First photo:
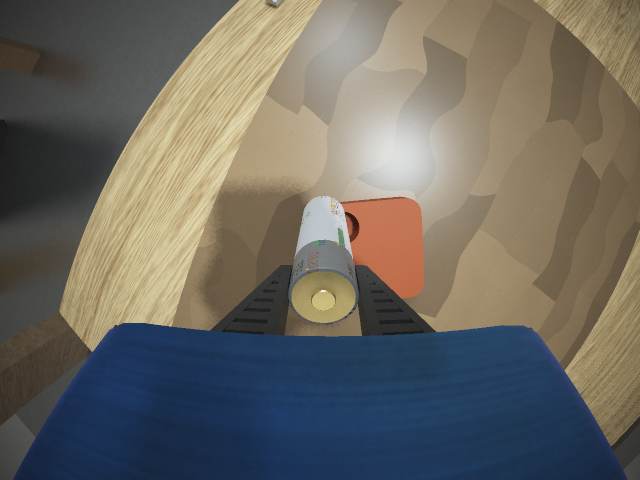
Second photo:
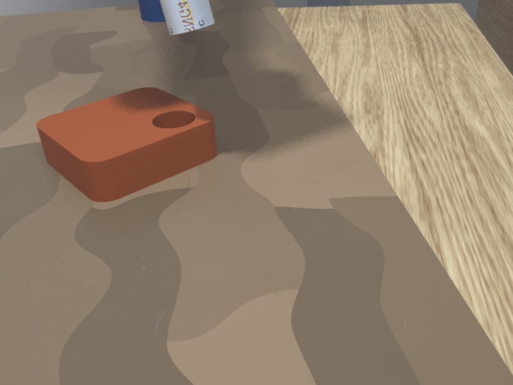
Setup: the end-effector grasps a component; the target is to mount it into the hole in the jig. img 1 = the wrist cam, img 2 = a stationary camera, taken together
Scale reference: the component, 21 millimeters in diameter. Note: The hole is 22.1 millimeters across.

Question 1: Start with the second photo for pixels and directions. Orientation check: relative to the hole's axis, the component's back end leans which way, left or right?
Left

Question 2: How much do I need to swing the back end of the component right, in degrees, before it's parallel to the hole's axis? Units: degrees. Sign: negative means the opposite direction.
+9

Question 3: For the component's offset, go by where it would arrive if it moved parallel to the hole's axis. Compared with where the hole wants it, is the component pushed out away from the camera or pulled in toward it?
Pulled in

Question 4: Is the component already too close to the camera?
Yes

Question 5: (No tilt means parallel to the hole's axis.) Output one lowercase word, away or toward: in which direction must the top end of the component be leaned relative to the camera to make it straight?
toward

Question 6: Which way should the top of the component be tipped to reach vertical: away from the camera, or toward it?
toward
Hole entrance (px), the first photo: [343, 228]
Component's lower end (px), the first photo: [323, 215]
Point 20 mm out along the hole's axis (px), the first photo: [342, 233]
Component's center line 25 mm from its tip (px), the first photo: [323, 235]
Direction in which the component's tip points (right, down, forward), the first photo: [0.01, -0.42, 0.91]
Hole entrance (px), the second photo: [173, 119]
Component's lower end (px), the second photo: [192, 29]
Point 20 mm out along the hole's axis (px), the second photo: [168, 81]
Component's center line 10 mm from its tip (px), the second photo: [186, 7]
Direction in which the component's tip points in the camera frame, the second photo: [0.24, 0.90, 0.36]
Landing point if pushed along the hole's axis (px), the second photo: [203, 122]
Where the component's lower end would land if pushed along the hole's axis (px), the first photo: [328, 207]

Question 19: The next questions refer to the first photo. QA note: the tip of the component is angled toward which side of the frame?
Left
